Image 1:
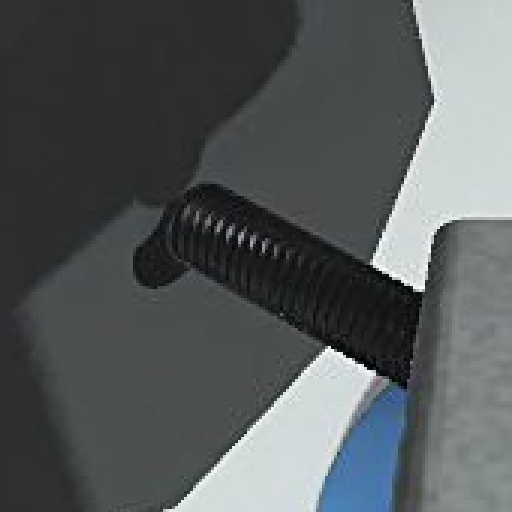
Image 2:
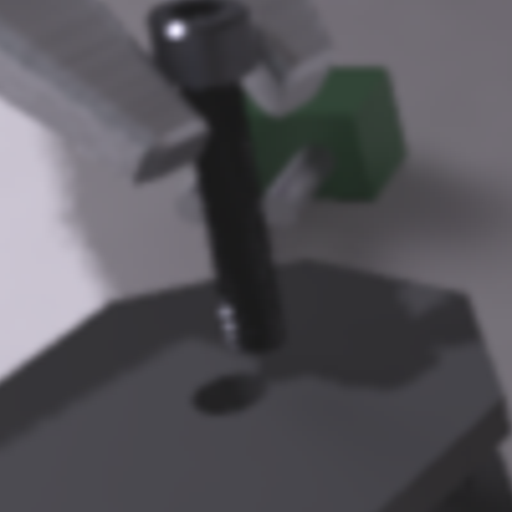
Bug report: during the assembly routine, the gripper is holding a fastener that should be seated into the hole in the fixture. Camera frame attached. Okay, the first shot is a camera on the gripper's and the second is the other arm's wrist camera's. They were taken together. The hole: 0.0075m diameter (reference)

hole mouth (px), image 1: [172, 241]
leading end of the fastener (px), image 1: [195, 220]
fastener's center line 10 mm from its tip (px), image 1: [304, 281]
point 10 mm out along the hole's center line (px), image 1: [275, 311]
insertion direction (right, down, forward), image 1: [-0.77, -0.49, 0.40]
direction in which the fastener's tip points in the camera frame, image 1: [-0.79, -0.42, 0.45]
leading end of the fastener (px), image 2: [256, 341]
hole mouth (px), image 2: [230, 393]
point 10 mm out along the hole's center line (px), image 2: [203, 306]
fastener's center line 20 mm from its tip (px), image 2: [222, 153]
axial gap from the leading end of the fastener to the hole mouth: 3 mm
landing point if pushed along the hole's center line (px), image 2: [265, 370]
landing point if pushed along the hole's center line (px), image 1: [159, 197]
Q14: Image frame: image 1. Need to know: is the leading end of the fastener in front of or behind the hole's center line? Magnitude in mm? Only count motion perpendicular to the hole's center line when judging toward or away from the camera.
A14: in front, 4 mm
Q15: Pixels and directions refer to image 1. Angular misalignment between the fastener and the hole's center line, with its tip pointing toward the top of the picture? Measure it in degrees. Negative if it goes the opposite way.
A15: -4
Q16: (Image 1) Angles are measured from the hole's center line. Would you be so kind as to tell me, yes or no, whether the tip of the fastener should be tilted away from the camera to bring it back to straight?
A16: No
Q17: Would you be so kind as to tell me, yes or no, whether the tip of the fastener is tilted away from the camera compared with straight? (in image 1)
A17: Yes
